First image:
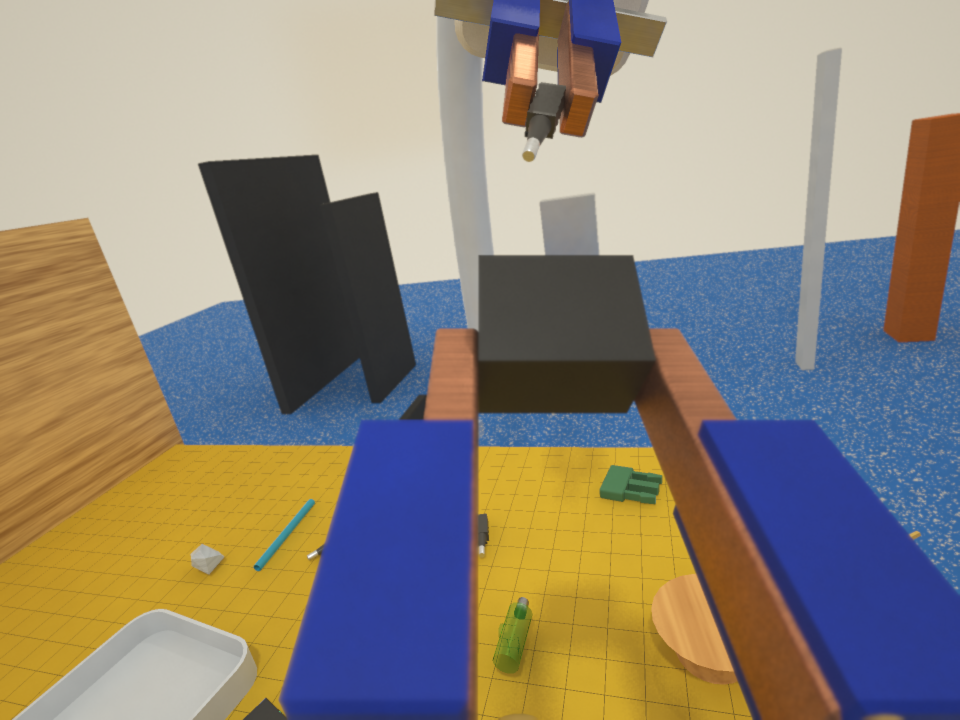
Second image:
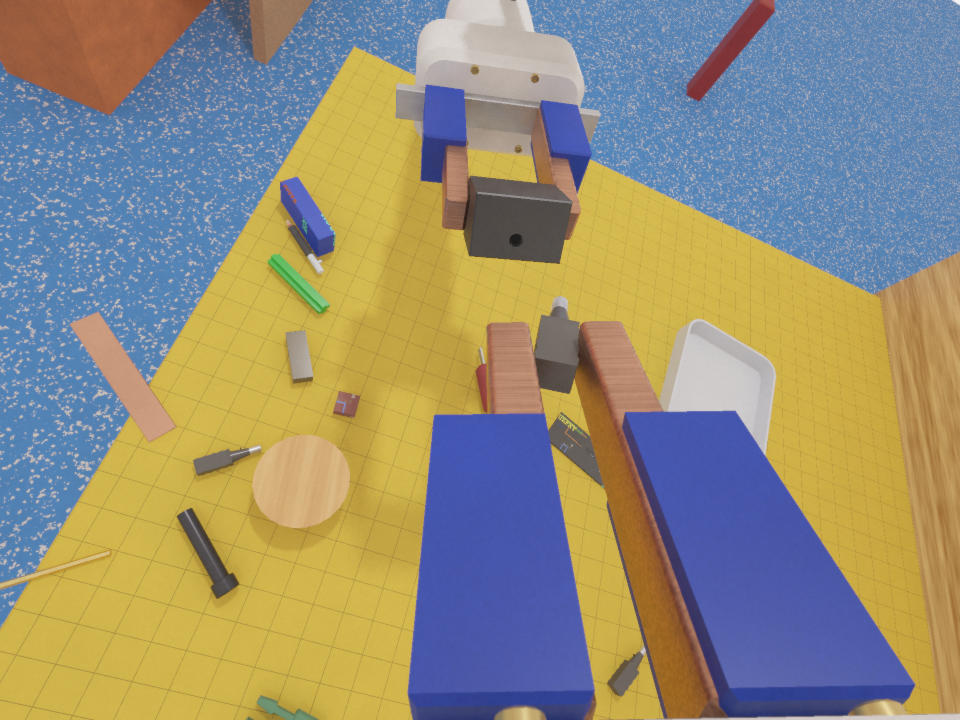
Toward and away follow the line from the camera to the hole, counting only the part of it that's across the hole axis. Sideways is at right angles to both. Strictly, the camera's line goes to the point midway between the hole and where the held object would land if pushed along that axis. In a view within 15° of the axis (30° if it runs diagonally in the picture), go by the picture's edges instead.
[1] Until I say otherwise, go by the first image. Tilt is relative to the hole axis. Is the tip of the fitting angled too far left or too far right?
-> Too far left
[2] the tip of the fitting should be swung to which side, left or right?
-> right
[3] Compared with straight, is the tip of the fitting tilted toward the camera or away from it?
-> The tip is tilted 5° toward the camera.
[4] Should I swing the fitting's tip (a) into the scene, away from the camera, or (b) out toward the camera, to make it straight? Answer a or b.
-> a
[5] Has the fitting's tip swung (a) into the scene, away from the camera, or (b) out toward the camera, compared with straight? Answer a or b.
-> b
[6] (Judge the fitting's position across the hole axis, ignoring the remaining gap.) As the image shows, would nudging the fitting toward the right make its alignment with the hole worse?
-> No
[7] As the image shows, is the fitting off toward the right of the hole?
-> No
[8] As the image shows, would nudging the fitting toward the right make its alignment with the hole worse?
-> No
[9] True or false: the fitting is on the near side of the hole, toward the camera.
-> True
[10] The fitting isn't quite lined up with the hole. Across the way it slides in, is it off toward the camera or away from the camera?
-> toward
